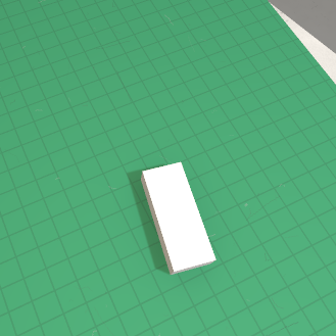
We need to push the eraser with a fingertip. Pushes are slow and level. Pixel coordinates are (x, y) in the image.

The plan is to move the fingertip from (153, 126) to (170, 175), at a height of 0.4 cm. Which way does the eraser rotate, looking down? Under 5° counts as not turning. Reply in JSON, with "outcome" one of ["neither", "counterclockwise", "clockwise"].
{"outcome": "neither"}
